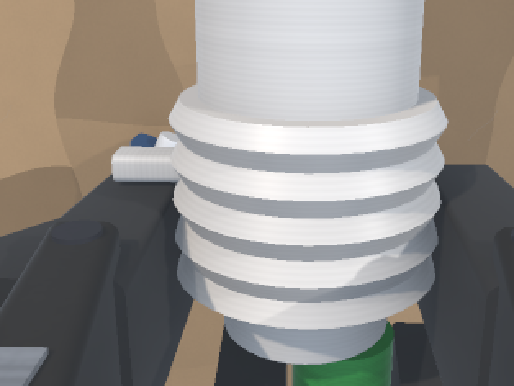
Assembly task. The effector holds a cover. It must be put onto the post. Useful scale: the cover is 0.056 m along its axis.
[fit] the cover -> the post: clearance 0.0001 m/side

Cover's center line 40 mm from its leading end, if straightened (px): [309, 21]
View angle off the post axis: 57°
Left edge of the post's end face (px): [292, 328]
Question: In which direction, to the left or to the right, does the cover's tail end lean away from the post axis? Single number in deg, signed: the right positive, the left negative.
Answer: 0
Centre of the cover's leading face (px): [305, 316]
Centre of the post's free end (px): [342, 329]
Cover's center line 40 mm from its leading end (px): [309, 21]
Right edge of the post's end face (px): [393, 331]
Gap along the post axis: 1.8 mm
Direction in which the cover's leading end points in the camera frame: [-0.01, 0.96, 0.28]
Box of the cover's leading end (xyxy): [224, 277, 386, 366]
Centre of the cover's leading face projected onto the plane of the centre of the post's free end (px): [305, 328]
